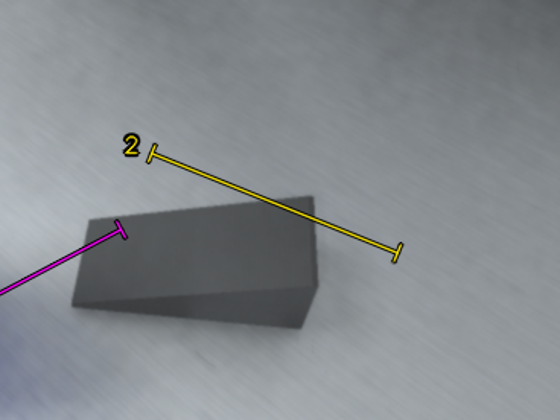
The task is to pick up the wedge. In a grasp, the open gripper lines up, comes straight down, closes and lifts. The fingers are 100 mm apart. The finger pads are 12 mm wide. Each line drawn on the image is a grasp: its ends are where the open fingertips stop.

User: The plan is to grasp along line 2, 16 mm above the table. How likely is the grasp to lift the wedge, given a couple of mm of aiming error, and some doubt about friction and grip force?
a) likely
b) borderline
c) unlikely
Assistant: c
